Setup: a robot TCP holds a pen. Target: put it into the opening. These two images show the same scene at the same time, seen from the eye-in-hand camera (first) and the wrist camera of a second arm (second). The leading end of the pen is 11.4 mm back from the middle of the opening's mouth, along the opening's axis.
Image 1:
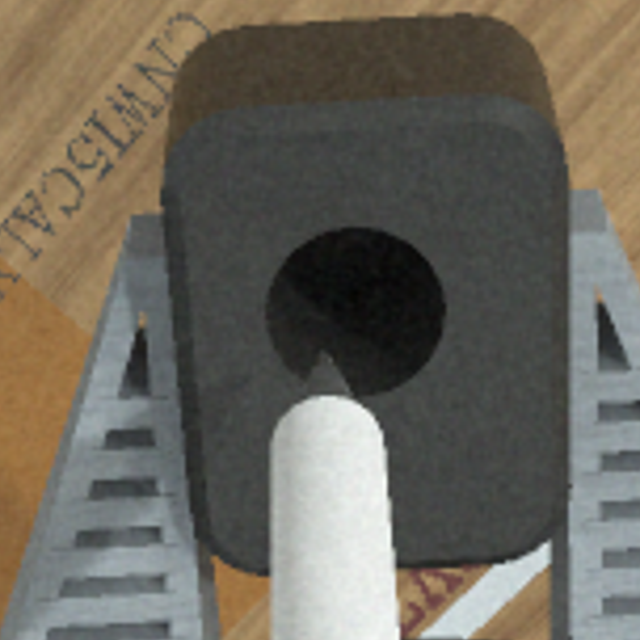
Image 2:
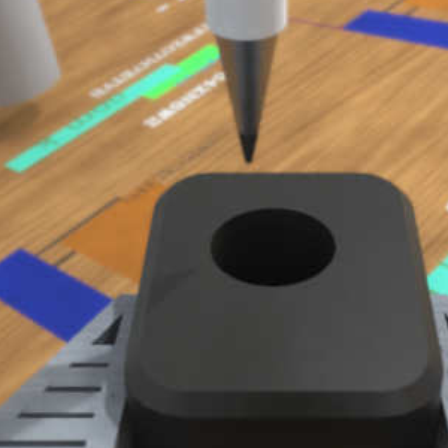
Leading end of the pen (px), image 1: (324, 356)
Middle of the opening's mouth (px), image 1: (355, 313)
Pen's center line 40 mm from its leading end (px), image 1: (333, 587)
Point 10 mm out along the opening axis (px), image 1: (358, 360)
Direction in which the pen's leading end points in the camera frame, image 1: [-0.03, -0.55, 0.83]
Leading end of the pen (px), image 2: (248, 161)
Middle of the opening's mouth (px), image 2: (273, 245)
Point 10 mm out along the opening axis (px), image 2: (272, 176)
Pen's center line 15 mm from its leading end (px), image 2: (246, 43)
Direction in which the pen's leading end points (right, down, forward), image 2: [-0.01, 0.83, 0.55]
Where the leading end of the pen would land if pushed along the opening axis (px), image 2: (250, 239)
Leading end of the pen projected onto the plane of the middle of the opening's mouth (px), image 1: (322, 303)
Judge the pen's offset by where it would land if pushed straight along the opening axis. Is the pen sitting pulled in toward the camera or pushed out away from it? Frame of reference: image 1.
Pulled in toward the camera, 1 mm.
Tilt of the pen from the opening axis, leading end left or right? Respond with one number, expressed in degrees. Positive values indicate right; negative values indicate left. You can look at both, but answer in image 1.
0
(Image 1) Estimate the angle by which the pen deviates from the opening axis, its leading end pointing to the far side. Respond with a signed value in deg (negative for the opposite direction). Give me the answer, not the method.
0
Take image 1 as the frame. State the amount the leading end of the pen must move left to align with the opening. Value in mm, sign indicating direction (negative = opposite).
-3
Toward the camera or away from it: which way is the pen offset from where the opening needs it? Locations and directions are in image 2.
Away
